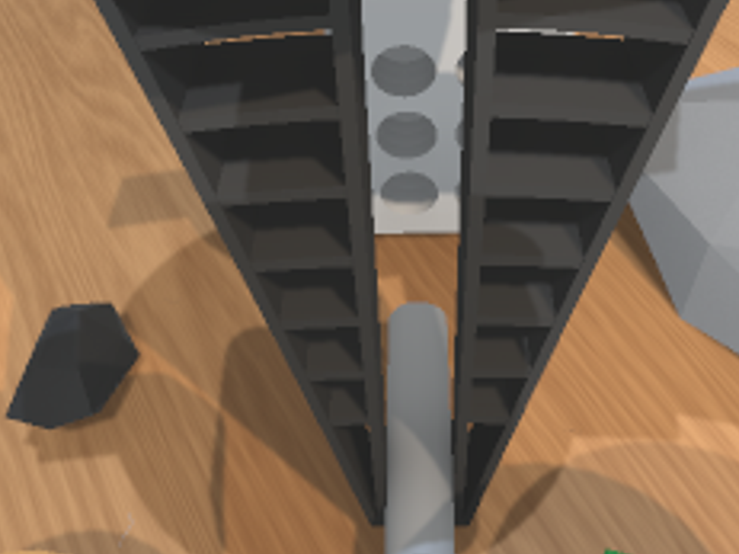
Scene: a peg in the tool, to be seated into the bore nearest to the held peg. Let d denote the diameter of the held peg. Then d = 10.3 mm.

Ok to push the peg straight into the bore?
No. Shift the peg 1 mm to the left. Then push it straight in.
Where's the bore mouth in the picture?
(409, 193)
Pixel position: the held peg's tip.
(417, 321)
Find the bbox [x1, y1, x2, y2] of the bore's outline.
[380, 172, 437, 214]
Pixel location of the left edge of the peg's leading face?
(388, 322)
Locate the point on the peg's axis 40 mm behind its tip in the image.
(419, 508)
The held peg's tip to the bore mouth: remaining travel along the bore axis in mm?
39 mm
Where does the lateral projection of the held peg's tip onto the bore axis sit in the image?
(409, 322)
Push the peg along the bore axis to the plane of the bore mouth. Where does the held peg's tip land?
(416, 193)
